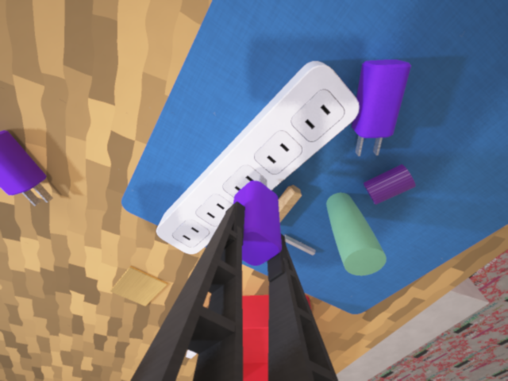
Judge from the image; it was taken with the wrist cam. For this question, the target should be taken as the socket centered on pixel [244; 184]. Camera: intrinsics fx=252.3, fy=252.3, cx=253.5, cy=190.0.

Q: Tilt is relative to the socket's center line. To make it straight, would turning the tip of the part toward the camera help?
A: No
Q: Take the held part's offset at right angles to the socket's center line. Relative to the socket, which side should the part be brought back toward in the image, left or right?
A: Left
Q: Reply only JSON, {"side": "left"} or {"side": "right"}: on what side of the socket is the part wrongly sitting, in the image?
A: {"side": "right"}
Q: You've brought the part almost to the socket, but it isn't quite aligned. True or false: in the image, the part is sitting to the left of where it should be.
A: False
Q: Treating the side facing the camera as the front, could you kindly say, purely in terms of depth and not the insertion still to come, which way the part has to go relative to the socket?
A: Toward the back
